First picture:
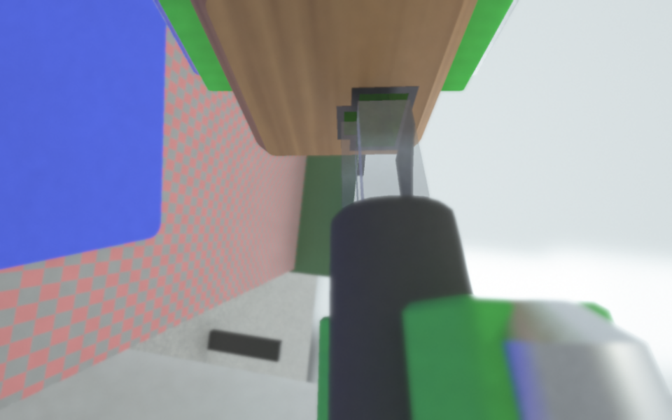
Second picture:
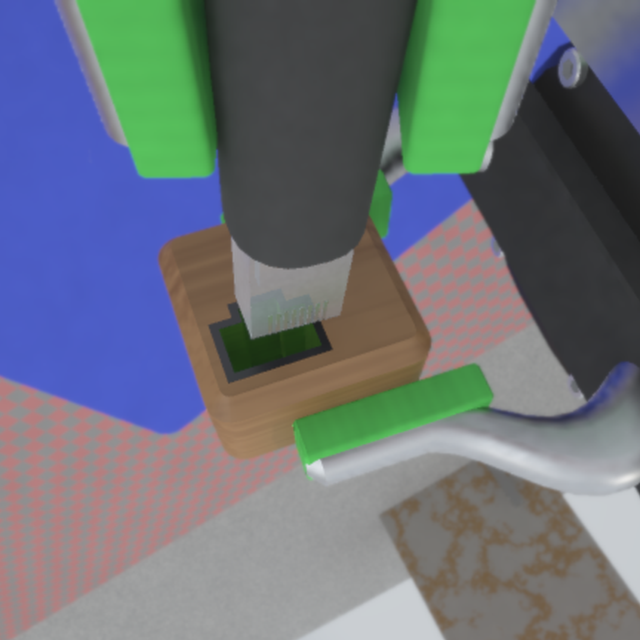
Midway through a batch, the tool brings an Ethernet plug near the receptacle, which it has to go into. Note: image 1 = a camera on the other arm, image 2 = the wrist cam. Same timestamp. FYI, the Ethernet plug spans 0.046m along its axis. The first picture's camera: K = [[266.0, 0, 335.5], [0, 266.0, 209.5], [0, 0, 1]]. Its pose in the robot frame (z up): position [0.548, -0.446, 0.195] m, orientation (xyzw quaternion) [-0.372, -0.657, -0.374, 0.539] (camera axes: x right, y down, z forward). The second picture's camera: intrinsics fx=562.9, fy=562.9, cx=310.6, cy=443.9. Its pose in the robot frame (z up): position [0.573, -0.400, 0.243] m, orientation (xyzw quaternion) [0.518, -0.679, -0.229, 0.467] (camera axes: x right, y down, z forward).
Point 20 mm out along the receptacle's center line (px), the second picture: [254, 228]
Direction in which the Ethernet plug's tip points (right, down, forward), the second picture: [-0.08, 0.39, 0.92]
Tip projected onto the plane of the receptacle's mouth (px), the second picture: [289, 326]
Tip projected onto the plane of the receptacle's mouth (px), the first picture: [377, 109]
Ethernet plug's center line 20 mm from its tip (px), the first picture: [393, 266]
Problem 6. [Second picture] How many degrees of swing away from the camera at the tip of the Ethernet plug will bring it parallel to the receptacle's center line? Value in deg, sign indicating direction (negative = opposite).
1.1
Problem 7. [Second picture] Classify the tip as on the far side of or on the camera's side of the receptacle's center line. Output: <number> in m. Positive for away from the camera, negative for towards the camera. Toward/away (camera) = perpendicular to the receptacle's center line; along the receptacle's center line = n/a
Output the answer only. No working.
0.001
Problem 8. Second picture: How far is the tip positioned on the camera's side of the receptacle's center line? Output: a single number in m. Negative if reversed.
-0.001
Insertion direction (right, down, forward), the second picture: [0.01, 0.36, 0.93]
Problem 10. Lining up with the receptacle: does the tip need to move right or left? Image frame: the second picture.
Left
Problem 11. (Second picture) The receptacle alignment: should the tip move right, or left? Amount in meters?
0.003 m left
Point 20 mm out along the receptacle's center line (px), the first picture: [389, 240]
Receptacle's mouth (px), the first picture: [379, 123]
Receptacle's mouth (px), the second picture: [269, 337]
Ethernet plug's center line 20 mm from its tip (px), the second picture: [296, 175]
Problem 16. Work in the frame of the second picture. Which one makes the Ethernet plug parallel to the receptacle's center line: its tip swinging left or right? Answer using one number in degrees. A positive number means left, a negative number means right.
-5.2
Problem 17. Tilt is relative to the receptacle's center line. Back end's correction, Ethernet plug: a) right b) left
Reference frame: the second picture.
b
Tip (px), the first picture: [378, 133]
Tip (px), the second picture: [287, 306]
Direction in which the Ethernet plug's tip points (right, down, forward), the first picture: [0.00, -0.87, 0.49]
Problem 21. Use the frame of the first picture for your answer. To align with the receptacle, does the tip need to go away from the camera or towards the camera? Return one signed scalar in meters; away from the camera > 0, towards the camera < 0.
0.003
